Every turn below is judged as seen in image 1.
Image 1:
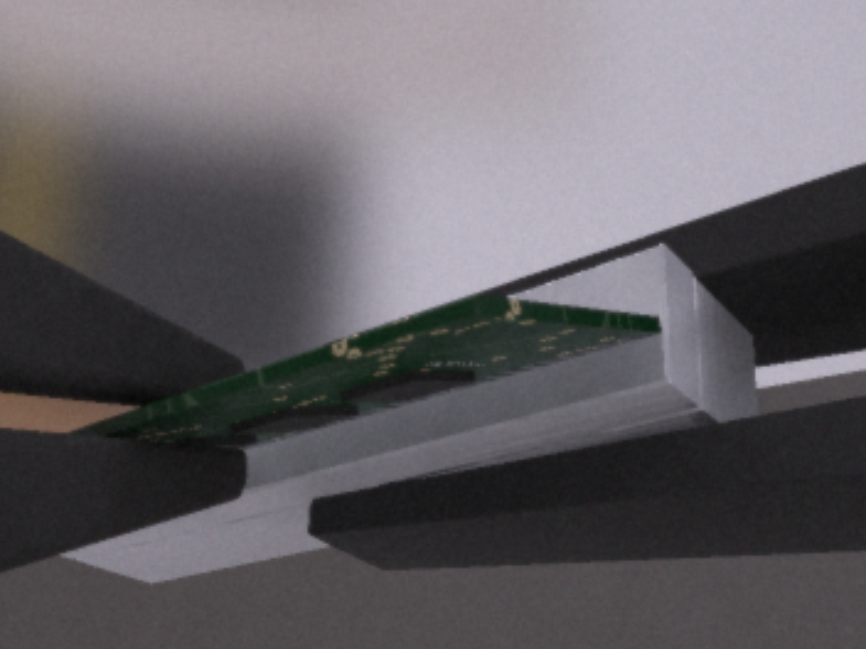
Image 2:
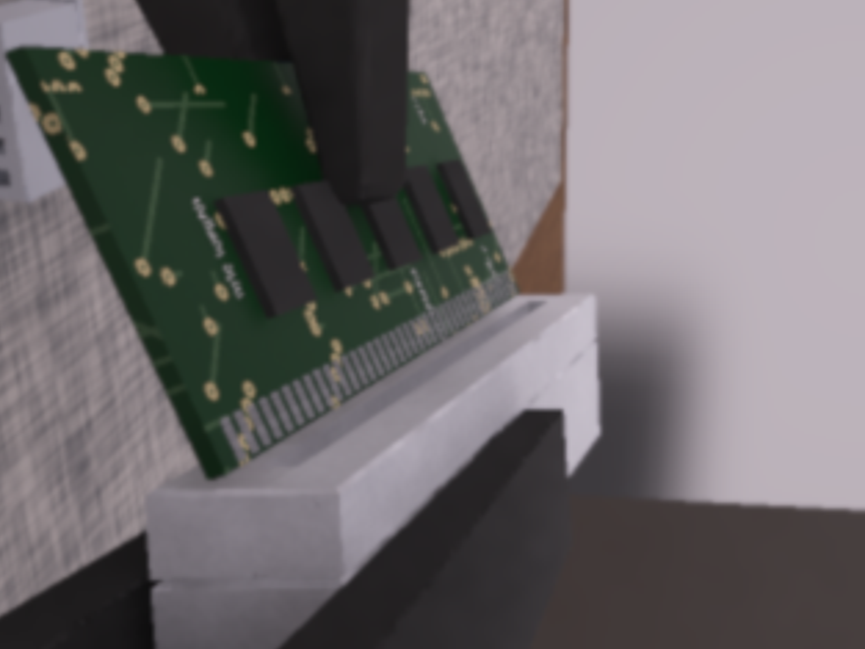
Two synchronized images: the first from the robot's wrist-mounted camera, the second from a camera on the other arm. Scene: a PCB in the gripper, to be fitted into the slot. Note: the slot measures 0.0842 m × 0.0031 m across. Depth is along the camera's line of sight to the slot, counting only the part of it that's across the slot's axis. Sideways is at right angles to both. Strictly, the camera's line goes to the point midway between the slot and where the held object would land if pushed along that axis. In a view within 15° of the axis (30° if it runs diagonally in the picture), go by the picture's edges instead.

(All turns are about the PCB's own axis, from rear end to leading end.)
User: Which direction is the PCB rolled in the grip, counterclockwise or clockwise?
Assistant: counterclockwise
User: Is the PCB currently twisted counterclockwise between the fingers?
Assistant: yes
